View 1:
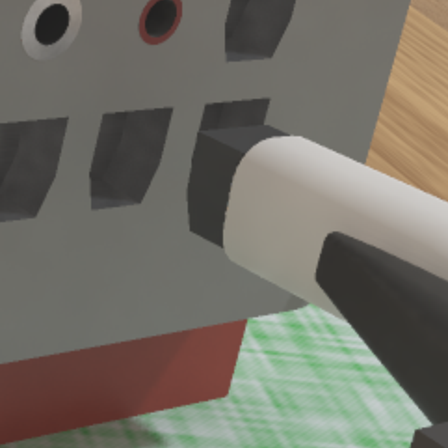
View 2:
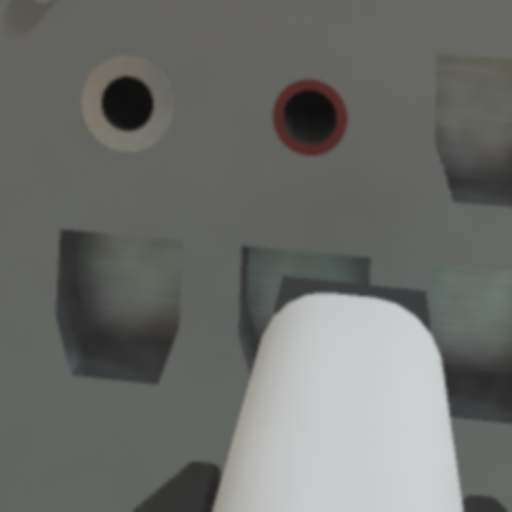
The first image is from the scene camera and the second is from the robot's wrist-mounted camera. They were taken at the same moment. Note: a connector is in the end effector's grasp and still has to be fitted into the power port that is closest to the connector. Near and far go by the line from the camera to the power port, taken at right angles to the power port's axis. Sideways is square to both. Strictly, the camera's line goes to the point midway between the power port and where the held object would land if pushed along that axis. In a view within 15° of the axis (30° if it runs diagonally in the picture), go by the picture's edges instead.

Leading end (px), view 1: (222, 177)
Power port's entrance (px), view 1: (127, 159)
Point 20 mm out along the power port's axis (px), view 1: (222, 217)
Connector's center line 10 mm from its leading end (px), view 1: (272, 202)
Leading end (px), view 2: (351, 367)
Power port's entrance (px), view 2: (303, 325)
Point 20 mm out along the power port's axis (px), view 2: (290, 428)
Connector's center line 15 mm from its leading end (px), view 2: (346, 444)
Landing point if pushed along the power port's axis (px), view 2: (352, 304)
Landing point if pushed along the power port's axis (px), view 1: (157, 139)
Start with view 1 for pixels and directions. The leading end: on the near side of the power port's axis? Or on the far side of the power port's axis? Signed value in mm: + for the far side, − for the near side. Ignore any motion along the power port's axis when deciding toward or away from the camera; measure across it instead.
3.4
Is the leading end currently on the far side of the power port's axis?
Yes
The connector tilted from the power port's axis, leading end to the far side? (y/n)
Yes
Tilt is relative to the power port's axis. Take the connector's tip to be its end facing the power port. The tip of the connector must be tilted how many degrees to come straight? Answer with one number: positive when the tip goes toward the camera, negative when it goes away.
+3°
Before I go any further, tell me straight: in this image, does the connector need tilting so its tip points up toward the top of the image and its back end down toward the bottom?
Yes
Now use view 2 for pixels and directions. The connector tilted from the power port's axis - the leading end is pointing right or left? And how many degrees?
1° right
